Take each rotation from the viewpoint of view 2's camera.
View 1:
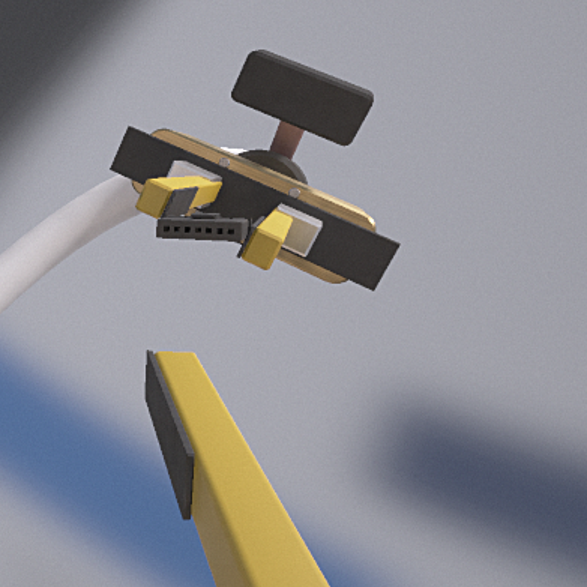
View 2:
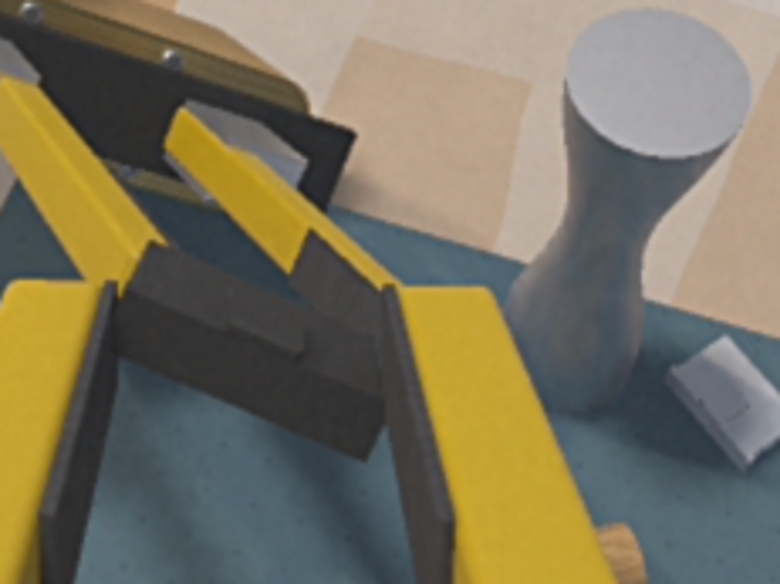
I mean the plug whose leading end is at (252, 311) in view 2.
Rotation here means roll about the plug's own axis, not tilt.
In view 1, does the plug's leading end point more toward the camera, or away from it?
Toward
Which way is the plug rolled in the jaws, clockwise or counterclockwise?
Clockwise
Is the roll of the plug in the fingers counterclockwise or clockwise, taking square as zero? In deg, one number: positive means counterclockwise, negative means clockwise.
-23
